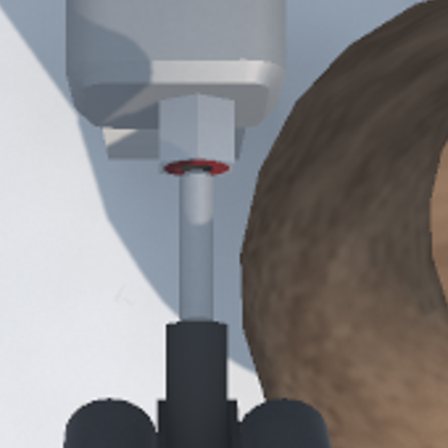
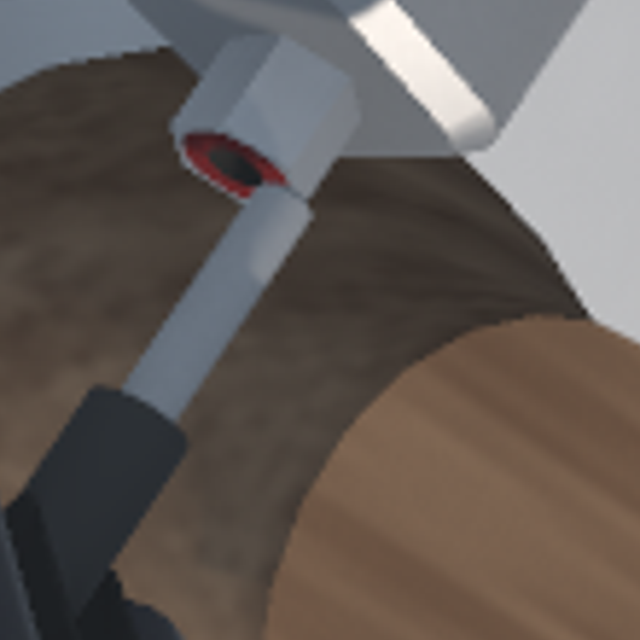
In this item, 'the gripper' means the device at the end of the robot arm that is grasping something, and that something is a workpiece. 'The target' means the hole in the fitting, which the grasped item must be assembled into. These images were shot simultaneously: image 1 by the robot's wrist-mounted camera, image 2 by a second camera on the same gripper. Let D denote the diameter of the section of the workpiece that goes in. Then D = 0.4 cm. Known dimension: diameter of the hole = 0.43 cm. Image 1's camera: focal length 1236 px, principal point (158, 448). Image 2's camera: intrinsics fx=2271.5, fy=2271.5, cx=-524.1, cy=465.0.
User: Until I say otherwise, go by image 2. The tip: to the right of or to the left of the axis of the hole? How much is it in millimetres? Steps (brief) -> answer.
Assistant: Tip at (287, 196), hole at (235, 167)
Gap along the axis ≈ 2.3 mm
Pushed straight in, it lands at (306, 167)
Its miss has a component of 59.9 px right
Scale that way ≈ 15.36 px/mm
Offset = 59.9 / 15.36 = 3.9 mm
=> Right, 3.9 mm
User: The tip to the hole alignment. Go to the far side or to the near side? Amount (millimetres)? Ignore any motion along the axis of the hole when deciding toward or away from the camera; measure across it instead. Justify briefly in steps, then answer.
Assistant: Image 2: tip at (287, 196), hole at (235, 167)
Image 1: tip at (196, 173), hole at (196, 168)
Let g be the gap along the axis, d the offset away from image 2's camera, and s the offset to the right in image 2
s ≈ 3.9 mm
In image 2 it looks -0.1 mm out along the axis: 0.92 g + 0.4 d - 0.01 s = -0.1
In image 1 it looks 0.0 mm across the axis (right is positive): 0.56 d + 0.83 s = 0.0
Solving: g = 2.4 mm, d = -5.8 mm
=> Far side, 5.8 mm
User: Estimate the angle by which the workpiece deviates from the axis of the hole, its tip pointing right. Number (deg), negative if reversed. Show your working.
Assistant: Tip at (287, 196)
20 mm back along its center line: (122, 443)
If it were straight, that would be at (122, 443)
The difference has a component of 0.0 px right
At about 16.0 px/mm, that's 0.0 / 16.0 = 0.0 mm
Its back end leans asin(0.0 / 20) = 0° that way
=> 0
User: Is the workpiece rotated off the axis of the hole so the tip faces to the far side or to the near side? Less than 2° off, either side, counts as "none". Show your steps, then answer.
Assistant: If it were straight, the workpiece would be seen about 67° from end-on
It's seen about 67° from end-on
Its back end leans 67 - 67 = 0°
=> none
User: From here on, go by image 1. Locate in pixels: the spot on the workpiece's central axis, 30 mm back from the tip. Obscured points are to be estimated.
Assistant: (196, 427)
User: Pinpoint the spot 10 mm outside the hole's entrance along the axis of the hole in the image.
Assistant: (196, 248)
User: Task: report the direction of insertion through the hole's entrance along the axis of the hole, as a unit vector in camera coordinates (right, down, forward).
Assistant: [0.00, -1.00, 0.03]
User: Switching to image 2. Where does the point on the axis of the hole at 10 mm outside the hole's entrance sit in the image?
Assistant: (156, 284)
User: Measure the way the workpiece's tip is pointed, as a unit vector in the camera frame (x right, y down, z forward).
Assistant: [0.57, -0.81, 0.12]
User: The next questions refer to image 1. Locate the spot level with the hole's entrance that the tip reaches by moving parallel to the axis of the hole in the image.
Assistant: (196, 153)
